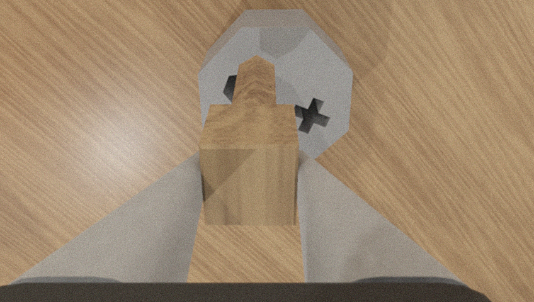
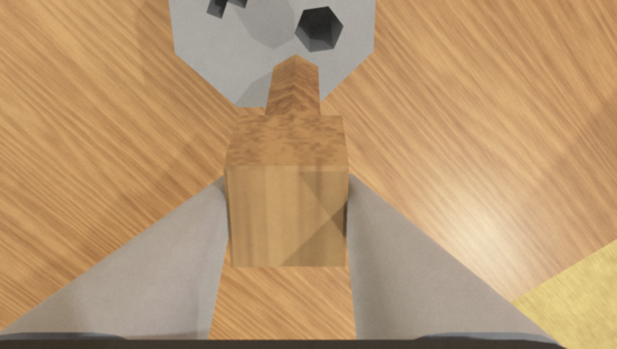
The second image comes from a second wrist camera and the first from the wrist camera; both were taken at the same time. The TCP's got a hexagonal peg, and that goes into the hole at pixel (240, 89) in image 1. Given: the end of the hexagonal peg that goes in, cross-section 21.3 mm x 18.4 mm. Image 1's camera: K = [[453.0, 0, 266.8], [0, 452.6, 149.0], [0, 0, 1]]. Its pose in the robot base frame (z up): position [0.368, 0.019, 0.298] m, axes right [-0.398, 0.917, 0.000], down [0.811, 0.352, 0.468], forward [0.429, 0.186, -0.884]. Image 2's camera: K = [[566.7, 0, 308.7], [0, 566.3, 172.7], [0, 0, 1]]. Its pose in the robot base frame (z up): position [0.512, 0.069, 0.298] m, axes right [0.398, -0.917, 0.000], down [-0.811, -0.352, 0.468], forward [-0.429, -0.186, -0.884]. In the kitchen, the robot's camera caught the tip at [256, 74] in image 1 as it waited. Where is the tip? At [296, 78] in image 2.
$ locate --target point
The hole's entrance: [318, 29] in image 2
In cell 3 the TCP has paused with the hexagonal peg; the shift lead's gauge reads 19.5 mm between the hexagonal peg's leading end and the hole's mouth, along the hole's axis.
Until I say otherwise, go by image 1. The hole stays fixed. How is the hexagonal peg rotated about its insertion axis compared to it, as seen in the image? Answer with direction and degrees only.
counterclockwise 21.8 degrees
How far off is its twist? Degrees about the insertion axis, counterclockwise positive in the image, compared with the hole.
+21.8
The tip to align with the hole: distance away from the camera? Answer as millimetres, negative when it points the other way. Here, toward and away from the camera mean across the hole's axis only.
17
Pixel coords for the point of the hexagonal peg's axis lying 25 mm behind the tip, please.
[255, 91]
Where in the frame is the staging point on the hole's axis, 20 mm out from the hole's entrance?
[239, 103]
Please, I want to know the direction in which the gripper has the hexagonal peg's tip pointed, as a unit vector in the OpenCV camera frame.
[0.00, -0.47, 0.88]
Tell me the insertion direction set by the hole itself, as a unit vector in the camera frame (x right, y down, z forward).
[0.00, -0.47, 0.88]
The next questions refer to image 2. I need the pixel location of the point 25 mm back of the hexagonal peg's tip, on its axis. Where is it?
[294, 99]
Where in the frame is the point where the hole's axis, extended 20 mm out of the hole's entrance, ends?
[319, 41]
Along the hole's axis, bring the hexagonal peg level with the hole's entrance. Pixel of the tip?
[296, 64]
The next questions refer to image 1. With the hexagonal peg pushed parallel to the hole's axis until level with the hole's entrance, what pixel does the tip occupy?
[257, 63]
